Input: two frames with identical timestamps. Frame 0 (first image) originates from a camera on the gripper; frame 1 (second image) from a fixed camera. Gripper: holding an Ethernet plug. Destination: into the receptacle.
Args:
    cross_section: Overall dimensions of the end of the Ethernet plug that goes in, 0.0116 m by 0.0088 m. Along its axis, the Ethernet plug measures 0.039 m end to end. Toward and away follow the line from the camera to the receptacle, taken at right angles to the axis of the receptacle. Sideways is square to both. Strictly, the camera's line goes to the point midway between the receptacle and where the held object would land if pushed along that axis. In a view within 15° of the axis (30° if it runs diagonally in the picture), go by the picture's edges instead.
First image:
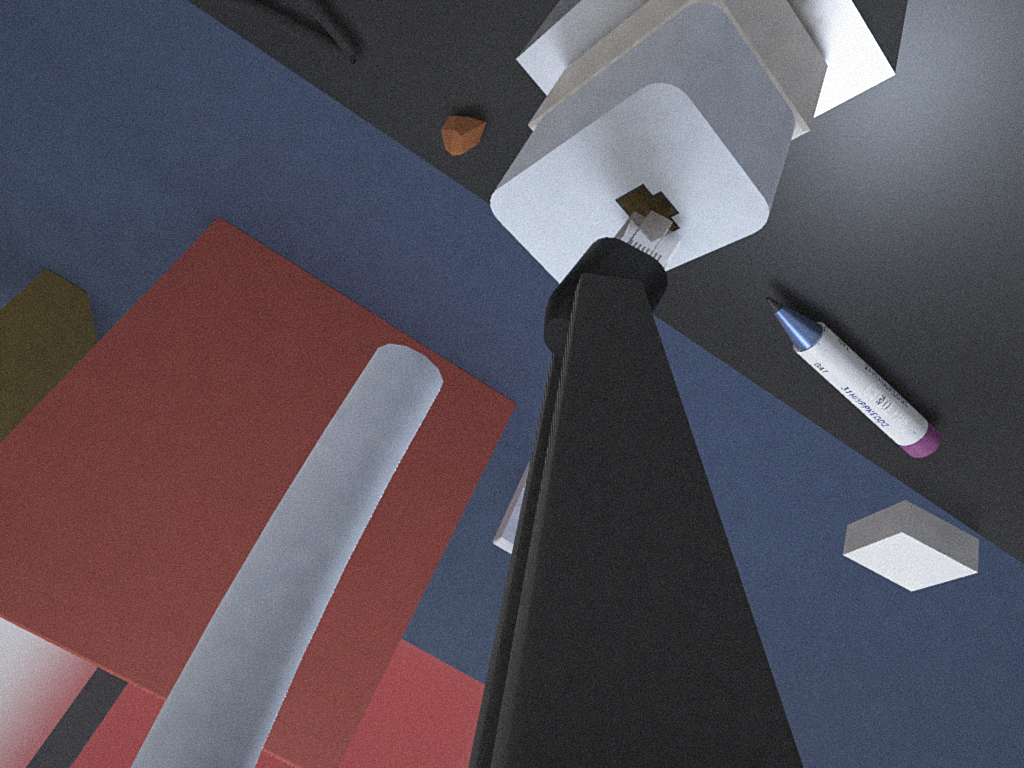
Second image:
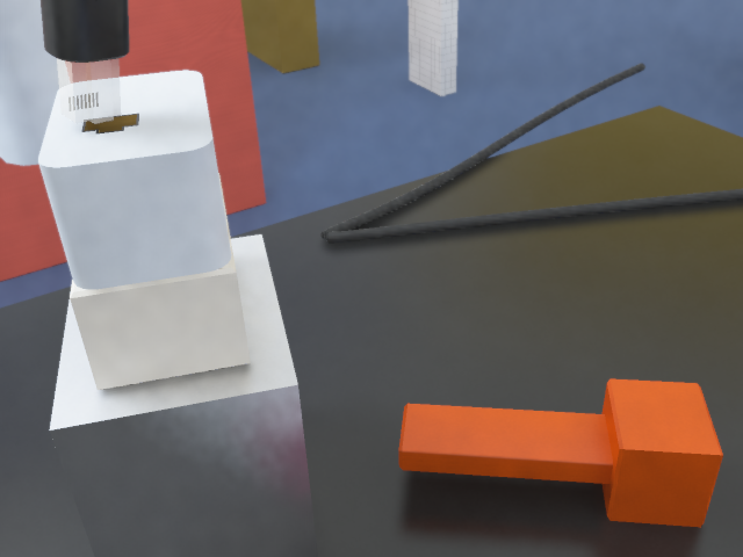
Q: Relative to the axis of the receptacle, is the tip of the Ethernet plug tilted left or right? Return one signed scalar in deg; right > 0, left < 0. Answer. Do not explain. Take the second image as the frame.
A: -10
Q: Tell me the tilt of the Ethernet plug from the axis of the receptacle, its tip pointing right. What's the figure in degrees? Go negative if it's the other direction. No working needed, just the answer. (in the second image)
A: -10
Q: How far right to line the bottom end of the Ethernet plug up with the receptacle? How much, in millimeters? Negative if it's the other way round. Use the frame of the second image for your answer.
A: +3.9
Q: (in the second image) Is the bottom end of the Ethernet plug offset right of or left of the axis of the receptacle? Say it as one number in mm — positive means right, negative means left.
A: -3.9
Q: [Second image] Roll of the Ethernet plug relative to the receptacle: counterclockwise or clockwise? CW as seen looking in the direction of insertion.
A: counterclockwise
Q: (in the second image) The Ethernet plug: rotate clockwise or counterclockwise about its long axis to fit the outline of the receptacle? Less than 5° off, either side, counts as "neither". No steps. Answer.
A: clockwise
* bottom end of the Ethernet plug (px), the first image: [653, 235]
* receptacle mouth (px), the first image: [647, 214]
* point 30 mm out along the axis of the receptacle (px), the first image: [603, 311]
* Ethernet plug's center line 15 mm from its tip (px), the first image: [625, 272]
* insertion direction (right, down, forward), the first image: [0.38, -0.75, 0.53]
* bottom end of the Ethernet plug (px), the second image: [91, 115]
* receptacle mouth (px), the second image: [111, 122]
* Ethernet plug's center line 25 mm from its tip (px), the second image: [85, 6]
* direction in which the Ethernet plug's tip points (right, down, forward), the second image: [-0.12, 0.85, 0.51]
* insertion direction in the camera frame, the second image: [0.04, 0.84, 0.54]
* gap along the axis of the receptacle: 2.1 mm
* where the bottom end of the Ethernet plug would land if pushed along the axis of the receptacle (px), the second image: [93, 123]
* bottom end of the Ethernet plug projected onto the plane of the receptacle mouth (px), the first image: [655, 229]
